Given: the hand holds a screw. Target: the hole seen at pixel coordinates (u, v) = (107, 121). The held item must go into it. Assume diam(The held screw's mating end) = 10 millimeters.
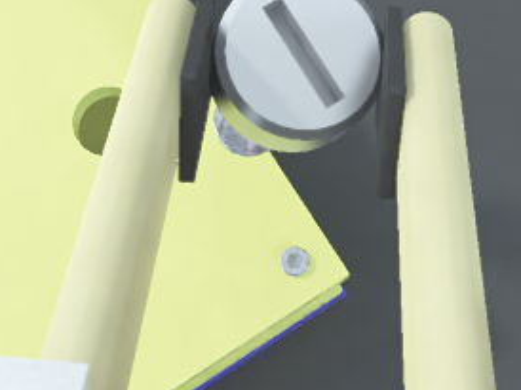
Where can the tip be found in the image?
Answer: (248, 121)
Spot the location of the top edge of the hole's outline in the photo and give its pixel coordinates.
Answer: (108, 86)
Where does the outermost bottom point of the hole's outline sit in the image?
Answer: (106, 156)
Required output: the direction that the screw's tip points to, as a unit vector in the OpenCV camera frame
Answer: [-0.14, 0.25, 0.96]
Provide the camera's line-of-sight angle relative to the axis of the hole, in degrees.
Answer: 14°
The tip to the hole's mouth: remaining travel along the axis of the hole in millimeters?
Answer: Can't tell exactly from nearly end-on: roughly 3 to 23 mm. A look from the side would help.
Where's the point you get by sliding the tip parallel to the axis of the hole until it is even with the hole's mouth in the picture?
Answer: (249, 137)
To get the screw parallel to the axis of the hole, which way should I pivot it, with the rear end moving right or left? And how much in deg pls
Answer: left, 10°
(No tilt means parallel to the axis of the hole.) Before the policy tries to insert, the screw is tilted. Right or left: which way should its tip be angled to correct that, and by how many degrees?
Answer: Right, 10 degrees
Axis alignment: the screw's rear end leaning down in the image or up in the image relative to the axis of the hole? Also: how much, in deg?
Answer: down, 1°
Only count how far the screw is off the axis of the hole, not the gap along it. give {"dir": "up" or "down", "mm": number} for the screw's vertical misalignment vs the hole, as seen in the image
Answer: {"dir": "down", "mm": 2.6}
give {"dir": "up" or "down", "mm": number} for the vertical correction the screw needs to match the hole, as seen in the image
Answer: {"dir": "up", "mm": 2.6}
